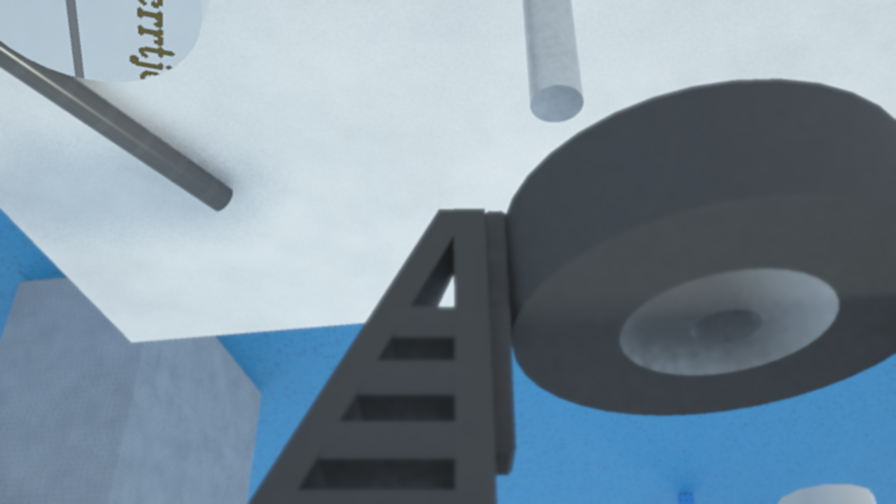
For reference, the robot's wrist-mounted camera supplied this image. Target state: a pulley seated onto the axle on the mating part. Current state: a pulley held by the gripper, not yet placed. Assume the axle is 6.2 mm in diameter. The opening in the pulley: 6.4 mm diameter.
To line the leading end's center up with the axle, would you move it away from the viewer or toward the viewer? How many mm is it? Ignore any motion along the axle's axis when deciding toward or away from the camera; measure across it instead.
Away, 0.1 mm
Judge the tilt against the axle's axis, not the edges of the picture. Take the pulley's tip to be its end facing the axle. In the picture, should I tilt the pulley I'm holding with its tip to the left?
No
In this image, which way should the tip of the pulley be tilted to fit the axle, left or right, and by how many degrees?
Right, 2 degrees
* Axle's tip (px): (556, 104)
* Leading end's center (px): (698, 217)
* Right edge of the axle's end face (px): (583, 99)
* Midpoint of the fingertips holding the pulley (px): (706, 226)
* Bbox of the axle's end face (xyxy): [530, 84, 583, 122]
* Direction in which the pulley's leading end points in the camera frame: [-0.04, -0.82, 0.57]
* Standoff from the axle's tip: 19.0 mm
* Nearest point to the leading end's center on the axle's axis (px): (569, 237)
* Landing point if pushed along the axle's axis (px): (671, 82)
